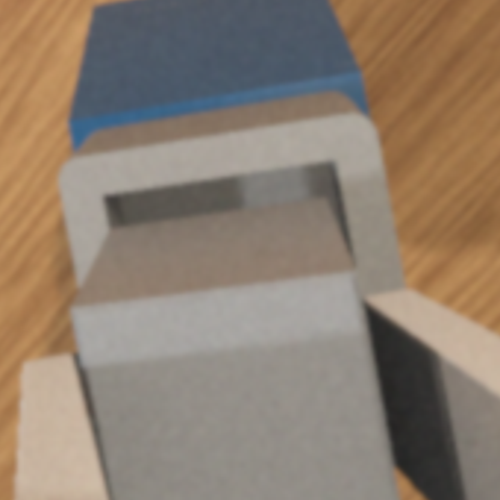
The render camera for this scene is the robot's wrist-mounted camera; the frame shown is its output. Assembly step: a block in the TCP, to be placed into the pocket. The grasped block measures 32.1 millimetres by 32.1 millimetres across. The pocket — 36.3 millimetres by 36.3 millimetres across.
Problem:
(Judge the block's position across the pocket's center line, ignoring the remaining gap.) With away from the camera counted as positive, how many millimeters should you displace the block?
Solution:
-2 mm
